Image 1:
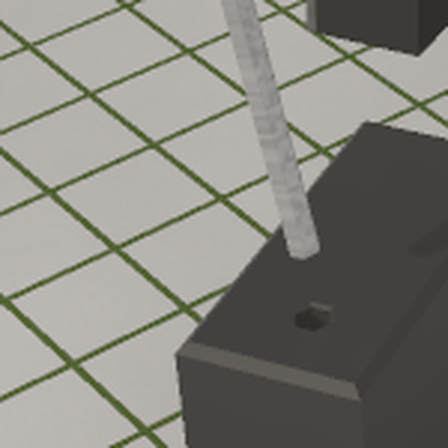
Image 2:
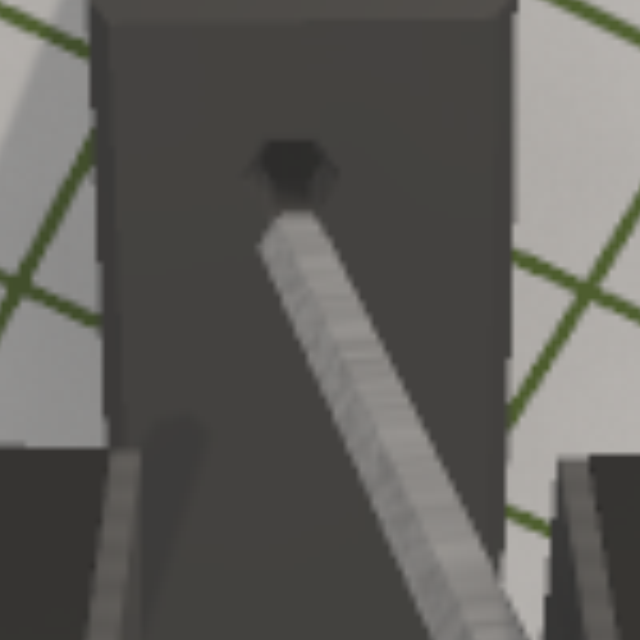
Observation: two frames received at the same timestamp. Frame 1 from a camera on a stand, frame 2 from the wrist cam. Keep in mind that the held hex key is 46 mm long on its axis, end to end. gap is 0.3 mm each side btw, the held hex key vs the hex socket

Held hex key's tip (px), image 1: (305, 251)
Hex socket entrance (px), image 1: (312, 316)
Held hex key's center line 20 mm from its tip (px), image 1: (265, 103)
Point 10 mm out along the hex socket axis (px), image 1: (306, 249)
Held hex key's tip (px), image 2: (293, 242)
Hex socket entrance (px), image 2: (291, 177)
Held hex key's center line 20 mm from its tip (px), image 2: (376, 417)
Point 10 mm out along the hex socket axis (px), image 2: (291, 246)
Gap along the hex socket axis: 9.8 mm
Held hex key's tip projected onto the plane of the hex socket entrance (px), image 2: (292, 174)
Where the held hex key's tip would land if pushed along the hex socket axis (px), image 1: (311, 316)

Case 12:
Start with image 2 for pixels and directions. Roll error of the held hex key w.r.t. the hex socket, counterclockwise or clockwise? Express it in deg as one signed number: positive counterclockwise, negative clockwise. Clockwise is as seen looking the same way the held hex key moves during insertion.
-2

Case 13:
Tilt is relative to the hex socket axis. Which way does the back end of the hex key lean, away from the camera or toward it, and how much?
Away from the camera, 2 degrees.

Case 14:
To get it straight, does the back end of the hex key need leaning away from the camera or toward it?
Toward the camera

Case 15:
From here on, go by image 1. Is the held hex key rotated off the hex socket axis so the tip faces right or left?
Right

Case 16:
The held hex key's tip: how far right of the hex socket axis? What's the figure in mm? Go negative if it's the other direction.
-0.2
